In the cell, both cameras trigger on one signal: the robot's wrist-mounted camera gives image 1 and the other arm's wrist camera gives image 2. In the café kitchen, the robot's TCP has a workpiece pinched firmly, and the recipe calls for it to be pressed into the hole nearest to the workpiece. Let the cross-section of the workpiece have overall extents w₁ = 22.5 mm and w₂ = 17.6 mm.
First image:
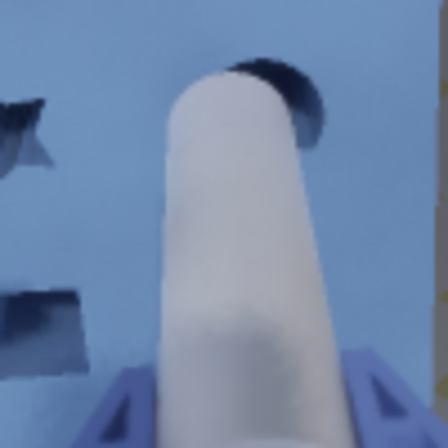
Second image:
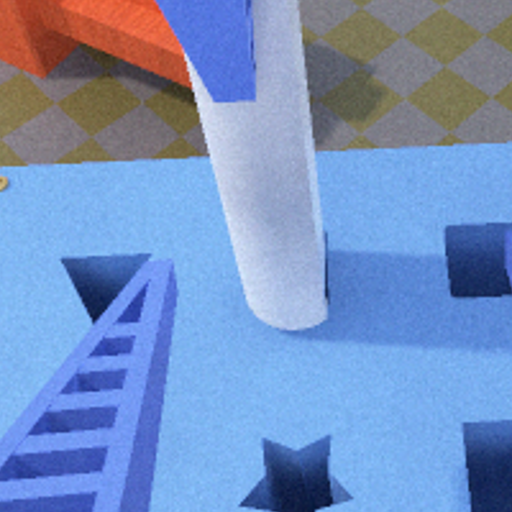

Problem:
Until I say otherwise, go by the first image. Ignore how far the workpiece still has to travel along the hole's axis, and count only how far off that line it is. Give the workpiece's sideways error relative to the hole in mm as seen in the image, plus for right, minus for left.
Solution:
-6.0 mm
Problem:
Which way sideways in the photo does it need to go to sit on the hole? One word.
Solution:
right
